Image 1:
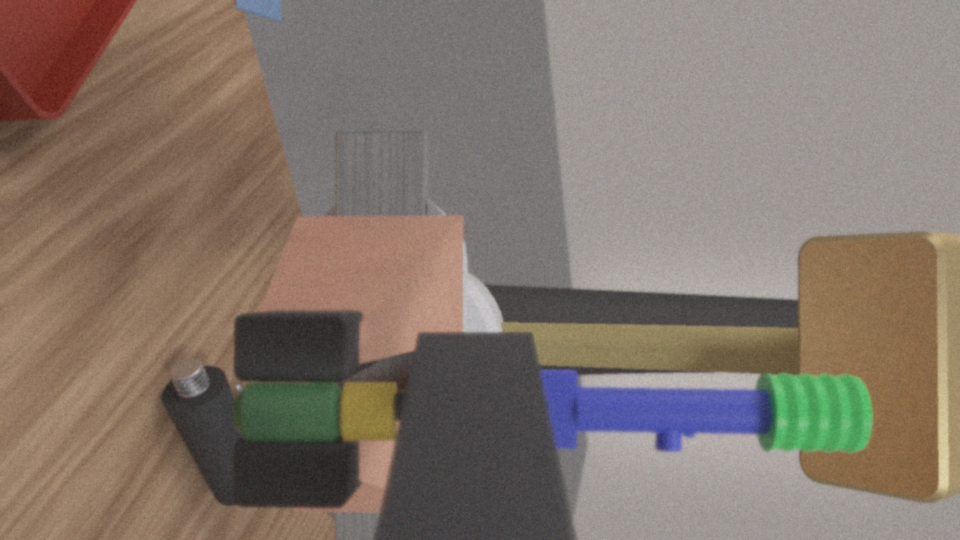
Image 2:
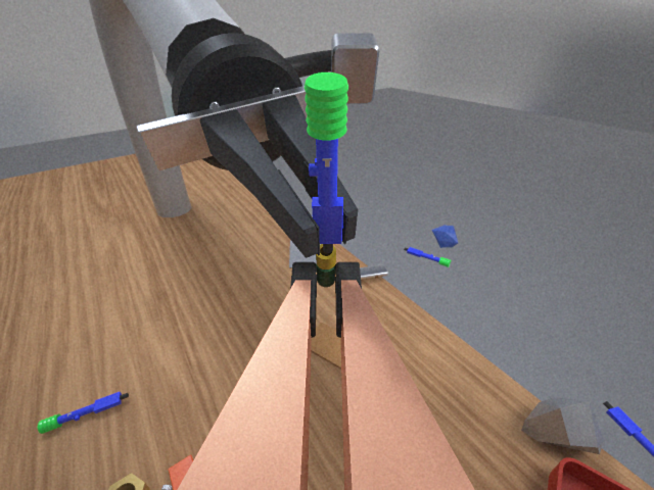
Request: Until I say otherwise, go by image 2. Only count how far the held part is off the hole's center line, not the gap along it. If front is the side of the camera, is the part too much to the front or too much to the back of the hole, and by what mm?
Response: Too much to the back, 0.8 mm.
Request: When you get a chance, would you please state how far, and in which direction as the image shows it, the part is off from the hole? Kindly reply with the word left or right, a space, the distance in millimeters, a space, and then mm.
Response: right 0.9 mm
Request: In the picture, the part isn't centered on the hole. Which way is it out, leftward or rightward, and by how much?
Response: Rightward, 0.9 mm
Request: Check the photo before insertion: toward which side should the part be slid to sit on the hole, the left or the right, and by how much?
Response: The left, 0.9 mm
